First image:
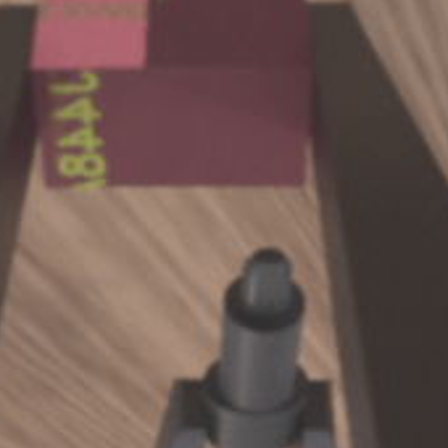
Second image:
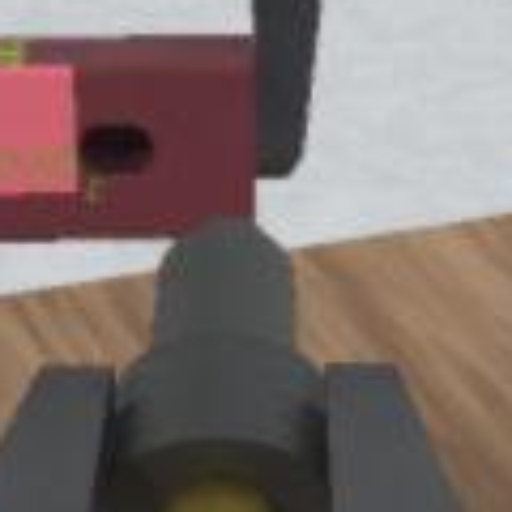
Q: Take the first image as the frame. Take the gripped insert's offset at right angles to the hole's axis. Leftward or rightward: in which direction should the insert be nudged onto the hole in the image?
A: Leftward

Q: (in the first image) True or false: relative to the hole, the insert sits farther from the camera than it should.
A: True

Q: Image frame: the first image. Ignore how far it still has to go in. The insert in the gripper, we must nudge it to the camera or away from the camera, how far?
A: To the camera, 2 mm.

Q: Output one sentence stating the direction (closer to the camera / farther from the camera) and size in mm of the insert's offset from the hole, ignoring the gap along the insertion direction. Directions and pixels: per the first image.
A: The insert is 2 mm farther from the camera.

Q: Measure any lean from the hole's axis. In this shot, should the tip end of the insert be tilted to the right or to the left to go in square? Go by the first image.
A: It should be tilted to the left.

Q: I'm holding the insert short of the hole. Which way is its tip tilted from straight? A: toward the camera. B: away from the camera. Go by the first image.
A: A

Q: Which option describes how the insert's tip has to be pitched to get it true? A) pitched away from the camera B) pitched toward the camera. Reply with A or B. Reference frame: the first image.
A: A
